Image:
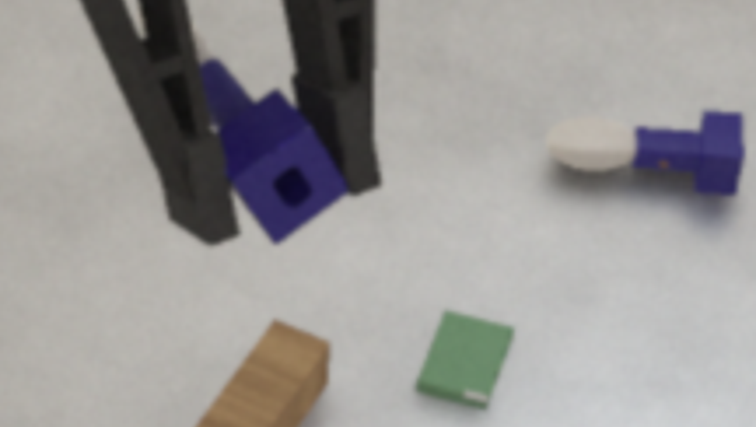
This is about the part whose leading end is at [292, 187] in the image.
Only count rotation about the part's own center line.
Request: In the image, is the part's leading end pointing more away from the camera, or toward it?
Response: Toward
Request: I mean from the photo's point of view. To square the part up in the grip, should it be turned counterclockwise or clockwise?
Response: Clockwise
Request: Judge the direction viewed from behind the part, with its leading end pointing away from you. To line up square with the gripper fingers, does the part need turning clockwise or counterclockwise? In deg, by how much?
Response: Counterclockwise, 24°
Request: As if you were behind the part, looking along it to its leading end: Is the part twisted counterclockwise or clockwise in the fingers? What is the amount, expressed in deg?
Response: Clockwise, 24°
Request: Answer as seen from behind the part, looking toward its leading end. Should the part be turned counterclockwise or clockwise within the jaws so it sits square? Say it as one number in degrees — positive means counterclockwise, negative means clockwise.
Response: 24
